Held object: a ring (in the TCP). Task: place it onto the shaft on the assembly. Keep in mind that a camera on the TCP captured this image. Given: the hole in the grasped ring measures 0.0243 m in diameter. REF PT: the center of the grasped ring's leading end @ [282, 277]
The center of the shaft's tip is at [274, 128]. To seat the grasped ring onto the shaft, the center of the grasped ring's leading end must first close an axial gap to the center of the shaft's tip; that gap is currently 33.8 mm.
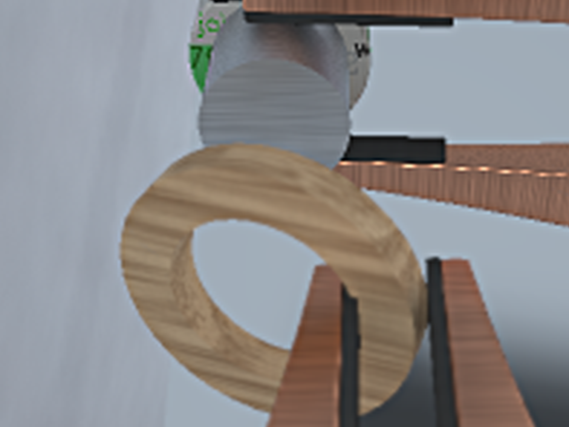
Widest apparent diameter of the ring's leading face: 311 px
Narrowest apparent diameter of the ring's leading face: 214 px
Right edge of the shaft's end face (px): [349, 135]
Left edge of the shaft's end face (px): [198, 121]
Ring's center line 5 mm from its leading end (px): [264, 302]
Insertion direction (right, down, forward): [-0.05, -0.64, 0.77]
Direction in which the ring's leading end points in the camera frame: [0.33, -0.59, 0.74]
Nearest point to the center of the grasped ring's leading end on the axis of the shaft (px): [261, 272]
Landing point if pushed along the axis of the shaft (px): [291, 133]

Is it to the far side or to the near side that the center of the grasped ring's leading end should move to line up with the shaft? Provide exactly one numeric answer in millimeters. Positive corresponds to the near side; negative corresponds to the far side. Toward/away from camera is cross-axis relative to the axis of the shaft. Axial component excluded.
1

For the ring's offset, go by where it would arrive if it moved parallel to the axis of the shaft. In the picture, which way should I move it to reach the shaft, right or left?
left

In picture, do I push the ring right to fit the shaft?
No

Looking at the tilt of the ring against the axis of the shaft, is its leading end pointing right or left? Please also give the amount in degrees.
Right, 22 degrees

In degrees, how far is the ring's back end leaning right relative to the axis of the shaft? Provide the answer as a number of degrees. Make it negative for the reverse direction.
-22
